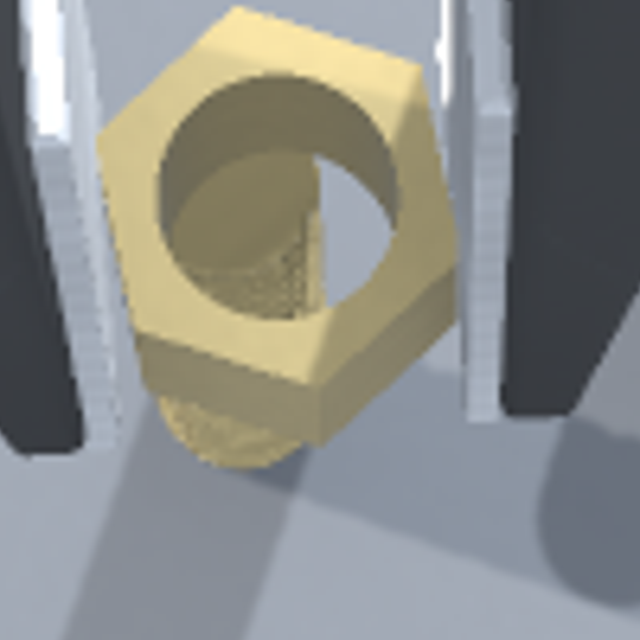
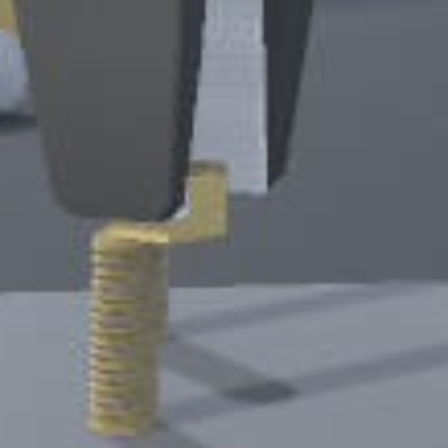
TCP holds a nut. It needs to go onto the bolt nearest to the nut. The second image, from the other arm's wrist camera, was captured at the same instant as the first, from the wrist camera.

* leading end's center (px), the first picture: [282, 268]
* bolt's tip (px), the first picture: [220, 180]
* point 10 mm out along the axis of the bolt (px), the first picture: [203, 19]
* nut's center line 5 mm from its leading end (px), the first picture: [277, 198]
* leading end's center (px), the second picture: [166, 230]
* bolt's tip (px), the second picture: [127, 233]
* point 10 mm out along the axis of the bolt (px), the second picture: [129, 114]
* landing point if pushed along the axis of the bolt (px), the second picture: [166, 233]
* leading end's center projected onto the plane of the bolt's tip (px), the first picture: [282, 271]
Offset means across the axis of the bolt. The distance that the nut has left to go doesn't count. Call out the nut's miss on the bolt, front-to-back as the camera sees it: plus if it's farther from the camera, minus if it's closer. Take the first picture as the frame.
-3 mm
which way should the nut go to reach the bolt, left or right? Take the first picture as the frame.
left
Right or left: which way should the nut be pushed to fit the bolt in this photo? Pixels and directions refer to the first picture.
It should be pushed to the left.
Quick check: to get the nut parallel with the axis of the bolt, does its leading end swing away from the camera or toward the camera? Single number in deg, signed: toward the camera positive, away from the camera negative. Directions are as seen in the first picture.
+0.8
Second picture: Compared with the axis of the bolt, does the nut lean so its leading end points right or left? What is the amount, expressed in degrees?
left, 0.8 degrees
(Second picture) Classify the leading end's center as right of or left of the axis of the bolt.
right
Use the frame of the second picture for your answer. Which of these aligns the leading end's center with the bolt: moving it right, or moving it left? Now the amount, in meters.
left, 0.003 m
